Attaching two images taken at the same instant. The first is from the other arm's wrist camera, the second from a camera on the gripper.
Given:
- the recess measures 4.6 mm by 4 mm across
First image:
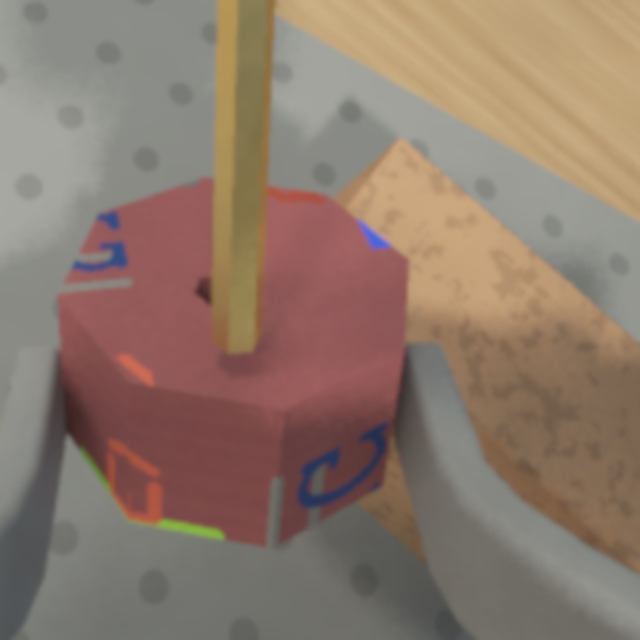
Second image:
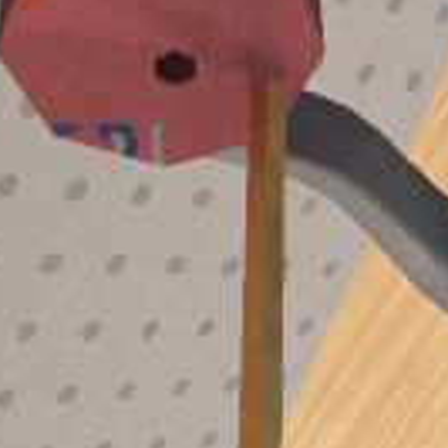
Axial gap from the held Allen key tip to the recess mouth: 2 mm
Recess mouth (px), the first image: (219, 288)
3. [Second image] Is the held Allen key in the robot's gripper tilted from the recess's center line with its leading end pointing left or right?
Right
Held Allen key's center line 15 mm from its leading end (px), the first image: (241, 181)
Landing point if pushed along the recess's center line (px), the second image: (266, 74)
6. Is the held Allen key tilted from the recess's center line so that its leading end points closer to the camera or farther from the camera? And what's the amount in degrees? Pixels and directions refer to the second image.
1° closer
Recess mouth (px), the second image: (174, 69)
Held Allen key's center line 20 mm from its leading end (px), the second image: (264, 246)
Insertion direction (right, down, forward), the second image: [-0.03, -0.81, 0.59]
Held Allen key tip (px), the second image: (267, 90)
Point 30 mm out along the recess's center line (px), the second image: (171, 308)
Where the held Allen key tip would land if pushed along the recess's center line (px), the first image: (235, 362)
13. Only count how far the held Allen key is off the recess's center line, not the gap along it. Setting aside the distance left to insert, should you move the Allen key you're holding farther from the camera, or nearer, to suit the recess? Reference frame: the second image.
Nearer
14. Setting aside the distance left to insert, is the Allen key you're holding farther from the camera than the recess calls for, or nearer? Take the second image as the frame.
Farther
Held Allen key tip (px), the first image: (236, 340)
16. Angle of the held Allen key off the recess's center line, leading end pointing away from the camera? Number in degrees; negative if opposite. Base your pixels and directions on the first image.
-2
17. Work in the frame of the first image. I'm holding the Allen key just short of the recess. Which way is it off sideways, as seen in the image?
Right.
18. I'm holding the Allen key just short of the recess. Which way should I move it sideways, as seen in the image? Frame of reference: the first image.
Left.
